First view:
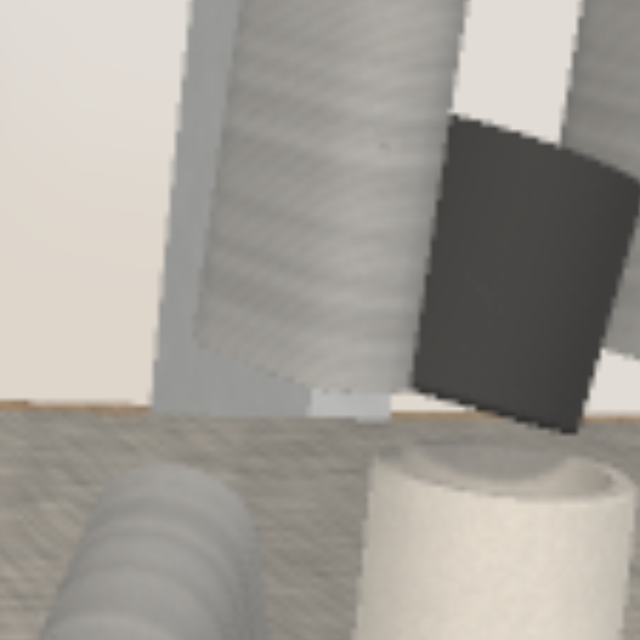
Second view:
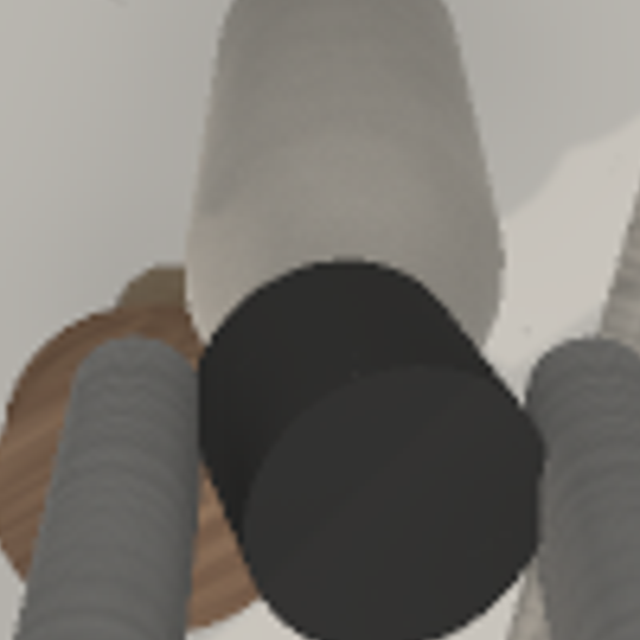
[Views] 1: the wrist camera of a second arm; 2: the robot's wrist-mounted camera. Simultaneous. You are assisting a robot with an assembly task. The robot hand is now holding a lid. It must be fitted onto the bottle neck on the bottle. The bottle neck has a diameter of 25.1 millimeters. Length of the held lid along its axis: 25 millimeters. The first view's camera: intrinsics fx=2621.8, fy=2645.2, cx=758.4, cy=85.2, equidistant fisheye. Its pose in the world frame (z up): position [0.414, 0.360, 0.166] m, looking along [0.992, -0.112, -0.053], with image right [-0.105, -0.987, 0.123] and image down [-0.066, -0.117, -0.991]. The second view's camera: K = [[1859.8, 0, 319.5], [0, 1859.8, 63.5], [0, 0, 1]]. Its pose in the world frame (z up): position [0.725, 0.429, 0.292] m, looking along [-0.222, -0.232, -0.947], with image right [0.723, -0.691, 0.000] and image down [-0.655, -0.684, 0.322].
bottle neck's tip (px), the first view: [506, 469]
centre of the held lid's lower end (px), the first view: [428, 393]
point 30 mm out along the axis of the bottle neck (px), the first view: [542, 151]
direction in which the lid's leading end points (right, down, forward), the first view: [-0.26, 0.95, -0.17]
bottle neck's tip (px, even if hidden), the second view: [349, 441]
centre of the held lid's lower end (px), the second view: [329, 391]
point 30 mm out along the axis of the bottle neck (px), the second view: [353, 607]
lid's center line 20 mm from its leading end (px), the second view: [386, 488]
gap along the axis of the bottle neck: 5.5 mm
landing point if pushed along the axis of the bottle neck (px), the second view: [329, 365]
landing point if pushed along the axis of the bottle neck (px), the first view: [422, 449]
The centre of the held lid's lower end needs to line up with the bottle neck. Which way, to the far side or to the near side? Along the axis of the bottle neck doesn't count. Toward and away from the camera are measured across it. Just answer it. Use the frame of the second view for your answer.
far side
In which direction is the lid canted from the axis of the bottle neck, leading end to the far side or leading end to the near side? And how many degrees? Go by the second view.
far side, 1°
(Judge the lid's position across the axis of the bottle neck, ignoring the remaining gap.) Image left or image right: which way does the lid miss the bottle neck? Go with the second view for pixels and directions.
Image left
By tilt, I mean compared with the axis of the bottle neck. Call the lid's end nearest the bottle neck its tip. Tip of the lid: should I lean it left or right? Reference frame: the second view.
Right.
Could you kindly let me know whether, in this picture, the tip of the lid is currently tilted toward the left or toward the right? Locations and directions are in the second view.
The tip is tilted toward the left.
